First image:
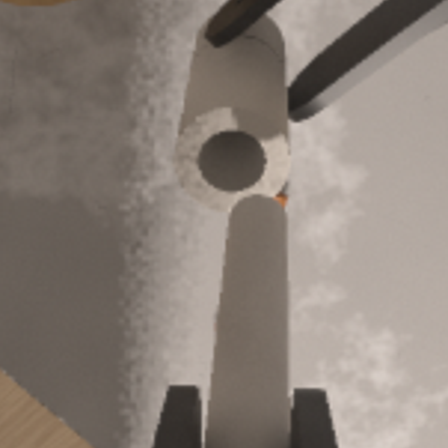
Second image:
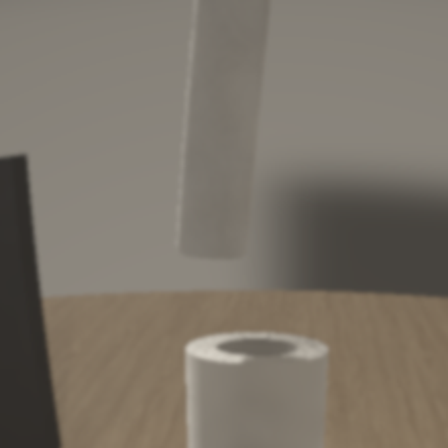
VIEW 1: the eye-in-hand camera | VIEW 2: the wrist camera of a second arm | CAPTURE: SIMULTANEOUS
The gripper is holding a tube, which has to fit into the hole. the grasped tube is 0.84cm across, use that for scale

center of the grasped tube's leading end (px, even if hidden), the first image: x=258, y=219
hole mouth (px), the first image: x=232, y=161
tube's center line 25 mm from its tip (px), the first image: x=254, y=295
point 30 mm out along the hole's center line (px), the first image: x=225, y=257
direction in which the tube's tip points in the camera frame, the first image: [0.00, -0.59, 0.81]
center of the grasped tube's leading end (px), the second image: x=211, y=254
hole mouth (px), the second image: x=257, y=346
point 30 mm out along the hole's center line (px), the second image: x=260, y=104
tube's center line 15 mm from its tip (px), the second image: x=220, y=131
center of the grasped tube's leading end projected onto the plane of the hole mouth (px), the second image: x=211, y=346
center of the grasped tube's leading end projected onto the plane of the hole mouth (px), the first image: x=258, y=184
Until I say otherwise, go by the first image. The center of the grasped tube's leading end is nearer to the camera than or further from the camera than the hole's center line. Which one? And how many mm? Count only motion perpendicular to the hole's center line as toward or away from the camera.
3.7 mm further
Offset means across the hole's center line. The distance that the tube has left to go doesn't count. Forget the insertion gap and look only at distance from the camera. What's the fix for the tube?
Move it toward the camera.
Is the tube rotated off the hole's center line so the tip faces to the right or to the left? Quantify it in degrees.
1° right
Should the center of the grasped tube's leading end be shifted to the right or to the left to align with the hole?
left
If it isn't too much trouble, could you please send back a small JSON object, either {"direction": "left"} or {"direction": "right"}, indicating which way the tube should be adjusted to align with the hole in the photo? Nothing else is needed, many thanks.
{"direction": "left"}
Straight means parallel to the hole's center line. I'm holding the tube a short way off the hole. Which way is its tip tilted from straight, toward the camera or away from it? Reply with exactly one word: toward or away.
away
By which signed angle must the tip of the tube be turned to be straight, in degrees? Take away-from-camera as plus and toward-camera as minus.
-5°
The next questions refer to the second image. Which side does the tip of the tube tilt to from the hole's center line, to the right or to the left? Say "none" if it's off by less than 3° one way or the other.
left
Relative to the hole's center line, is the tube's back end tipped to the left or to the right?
right
